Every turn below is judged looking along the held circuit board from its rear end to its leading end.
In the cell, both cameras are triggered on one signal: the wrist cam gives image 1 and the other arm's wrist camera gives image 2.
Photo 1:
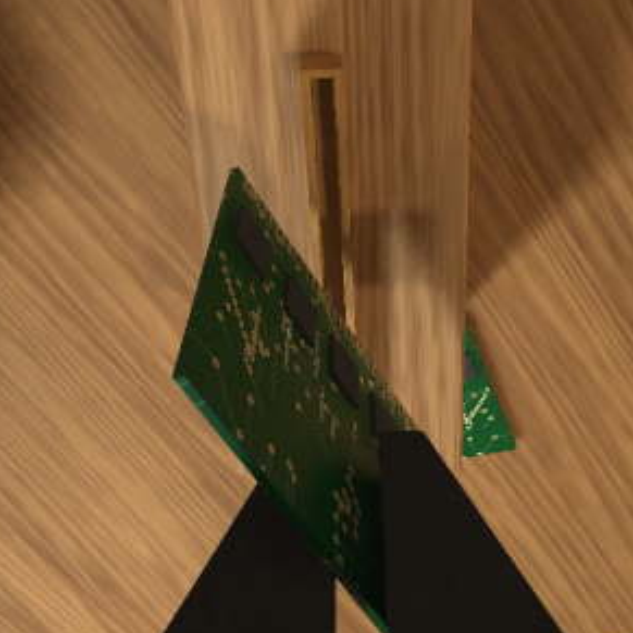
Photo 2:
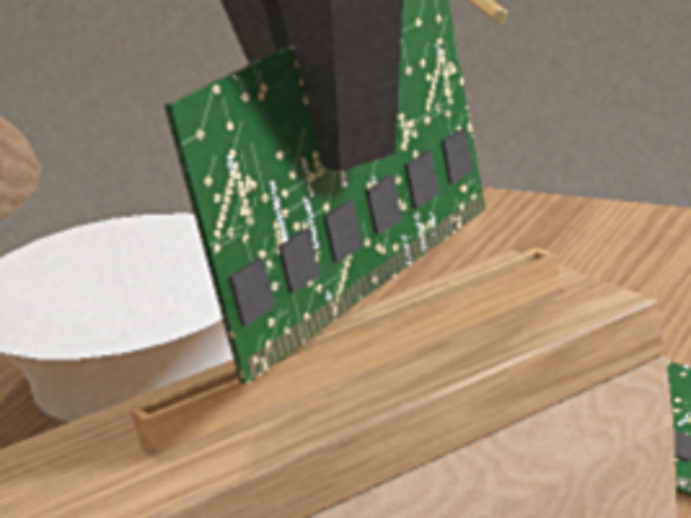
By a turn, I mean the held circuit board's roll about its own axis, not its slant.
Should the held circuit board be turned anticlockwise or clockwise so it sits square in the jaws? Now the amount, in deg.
clockwise, 26°
